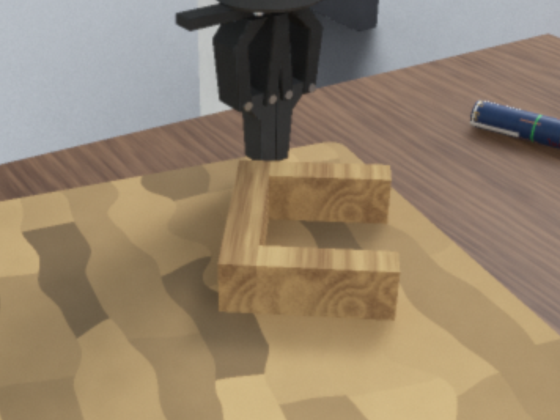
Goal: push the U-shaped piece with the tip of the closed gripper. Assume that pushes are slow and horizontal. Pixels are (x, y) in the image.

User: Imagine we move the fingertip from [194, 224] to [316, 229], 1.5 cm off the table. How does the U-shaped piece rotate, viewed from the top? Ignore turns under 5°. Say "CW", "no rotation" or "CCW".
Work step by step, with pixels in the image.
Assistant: In the image, it goes mostly right.
The center of mass is at [290, 232]. Projected to the push's height, it's at [291, 228].
The push's line passes through the center of mass.
Pushing right, through the center of mass, slides it with almost no turn.
Answer: no rotation
